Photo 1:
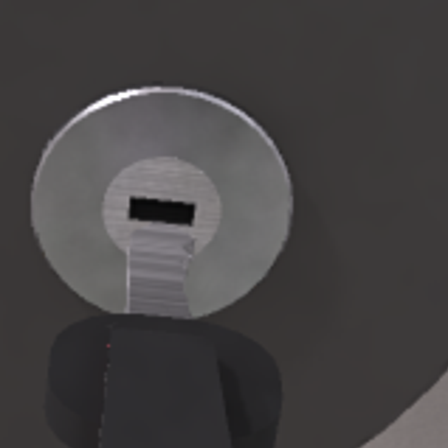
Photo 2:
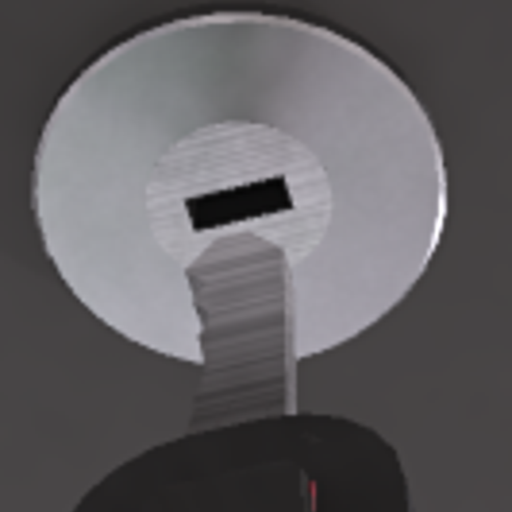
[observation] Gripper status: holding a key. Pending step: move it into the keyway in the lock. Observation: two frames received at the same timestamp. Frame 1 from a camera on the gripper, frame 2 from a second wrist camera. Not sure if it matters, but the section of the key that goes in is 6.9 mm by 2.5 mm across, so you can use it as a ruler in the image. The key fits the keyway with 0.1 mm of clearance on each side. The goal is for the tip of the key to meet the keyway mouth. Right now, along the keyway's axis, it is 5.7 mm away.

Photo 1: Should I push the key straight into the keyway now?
Yes. It's lined up and straight, so guide it straight in.
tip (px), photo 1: (162, 234)
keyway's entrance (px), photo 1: (161, 211)
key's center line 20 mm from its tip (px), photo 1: (162, 327)
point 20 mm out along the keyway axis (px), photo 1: (162, 298)
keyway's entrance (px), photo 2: (238, 203)
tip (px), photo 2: (237, 249)
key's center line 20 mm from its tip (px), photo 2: (236, 437)
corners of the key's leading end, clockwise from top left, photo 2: (217, 238), (247, 230), (257, 261), (228, 268)
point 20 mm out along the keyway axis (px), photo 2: (237, 380)
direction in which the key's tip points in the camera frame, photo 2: [0.00, -0.62, 0.78]
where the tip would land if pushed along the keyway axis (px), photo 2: (238, 203)
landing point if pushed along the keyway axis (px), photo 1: (162, 211)
